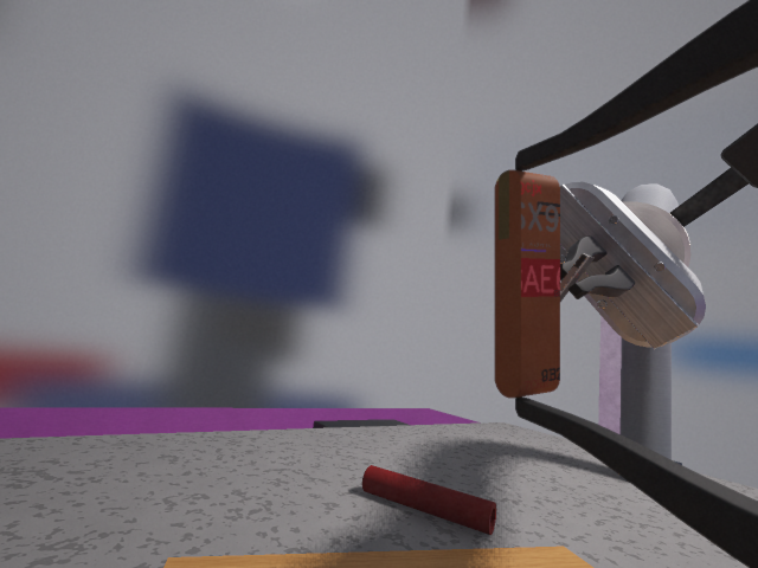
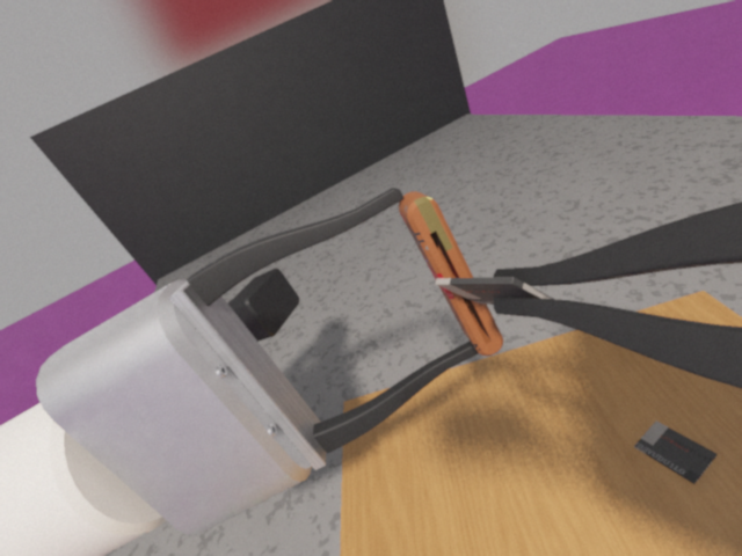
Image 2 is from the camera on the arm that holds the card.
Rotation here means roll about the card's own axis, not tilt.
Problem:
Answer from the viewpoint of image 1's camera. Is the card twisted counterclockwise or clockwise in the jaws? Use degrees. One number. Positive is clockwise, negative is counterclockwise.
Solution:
-17
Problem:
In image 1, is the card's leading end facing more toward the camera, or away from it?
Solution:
Toward
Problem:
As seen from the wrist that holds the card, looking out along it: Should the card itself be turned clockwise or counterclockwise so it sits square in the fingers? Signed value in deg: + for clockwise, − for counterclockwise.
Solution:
-17
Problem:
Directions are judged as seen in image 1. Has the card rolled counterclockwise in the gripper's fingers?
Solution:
Yes
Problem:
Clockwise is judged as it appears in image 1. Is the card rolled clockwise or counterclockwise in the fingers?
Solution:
Counterclockwise
